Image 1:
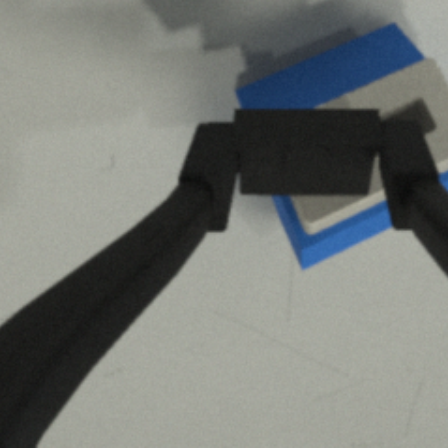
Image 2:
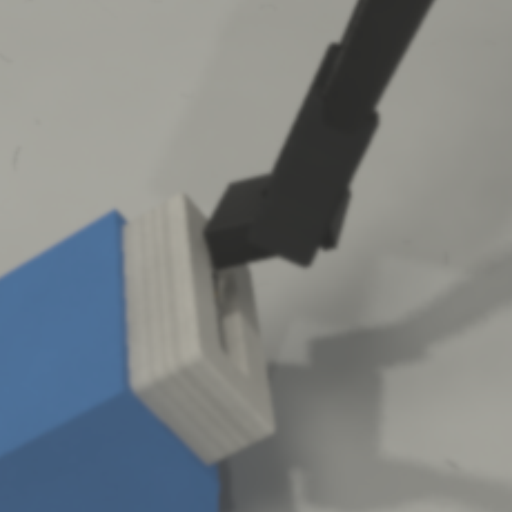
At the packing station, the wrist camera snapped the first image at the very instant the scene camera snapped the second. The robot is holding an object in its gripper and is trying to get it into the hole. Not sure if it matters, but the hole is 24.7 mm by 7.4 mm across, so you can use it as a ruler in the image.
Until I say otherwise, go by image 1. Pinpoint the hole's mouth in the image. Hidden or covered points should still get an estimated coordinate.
(373, 136)
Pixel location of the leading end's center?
(304, 179)
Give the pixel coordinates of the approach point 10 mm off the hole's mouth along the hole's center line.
(377, 122)
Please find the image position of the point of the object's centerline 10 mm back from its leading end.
(305, 151)
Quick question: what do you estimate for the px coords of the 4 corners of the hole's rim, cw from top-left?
(307, 145), (420, 94), (438, 128), (323, 181)
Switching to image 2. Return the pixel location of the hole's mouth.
(227, 306)
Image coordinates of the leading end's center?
(221, 225)
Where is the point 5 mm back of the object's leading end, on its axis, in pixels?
(252, 218)
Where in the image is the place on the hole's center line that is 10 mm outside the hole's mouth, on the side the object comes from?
(286, 274)
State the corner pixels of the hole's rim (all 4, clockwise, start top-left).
(207, 238), (233, 268), (249, 379), (220, 348)
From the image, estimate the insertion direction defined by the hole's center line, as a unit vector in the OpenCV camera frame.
[-0.80, 0.46, 0.39]
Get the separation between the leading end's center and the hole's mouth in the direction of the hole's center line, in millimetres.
1.9
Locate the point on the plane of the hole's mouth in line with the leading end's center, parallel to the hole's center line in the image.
(211, 231)
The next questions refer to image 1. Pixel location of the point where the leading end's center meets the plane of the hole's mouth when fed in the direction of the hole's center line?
(304, 181)
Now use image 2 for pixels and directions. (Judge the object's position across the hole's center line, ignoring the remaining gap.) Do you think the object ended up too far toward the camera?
No
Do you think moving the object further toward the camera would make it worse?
No
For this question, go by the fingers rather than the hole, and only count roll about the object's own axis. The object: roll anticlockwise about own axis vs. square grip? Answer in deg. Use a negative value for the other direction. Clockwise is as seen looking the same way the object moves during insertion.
0
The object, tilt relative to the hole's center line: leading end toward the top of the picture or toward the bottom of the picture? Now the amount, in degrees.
16° up
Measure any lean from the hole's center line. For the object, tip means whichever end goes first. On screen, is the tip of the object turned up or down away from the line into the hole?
up
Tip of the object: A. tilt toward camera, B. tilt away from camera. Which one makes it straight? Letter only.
B
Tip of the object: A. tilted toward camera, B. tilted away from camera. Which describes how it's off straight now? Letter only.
A
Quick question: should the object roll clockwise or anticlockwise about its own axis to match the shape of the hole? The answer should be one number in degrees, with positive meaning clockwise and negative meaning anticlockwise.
-23
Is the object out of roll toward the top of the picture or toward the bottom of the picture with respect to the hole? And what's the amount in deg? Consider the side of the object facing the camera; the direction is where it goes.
23° up
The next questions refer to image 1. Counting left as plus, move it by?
-13.5 mm
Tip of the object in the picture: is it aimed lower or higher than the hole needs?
lower
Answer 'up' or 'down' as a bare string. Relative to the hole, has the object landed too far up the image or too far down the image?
down
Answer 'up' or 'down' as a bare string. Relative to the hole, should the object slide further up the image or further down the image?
up
